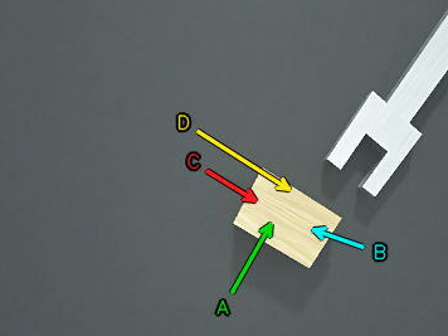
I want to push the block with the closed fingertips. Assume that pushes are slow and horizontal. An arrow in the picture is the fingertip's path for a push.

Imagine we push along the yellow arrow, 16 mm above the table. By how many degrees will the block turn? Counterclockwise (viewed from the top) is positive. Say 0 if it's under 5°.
-31
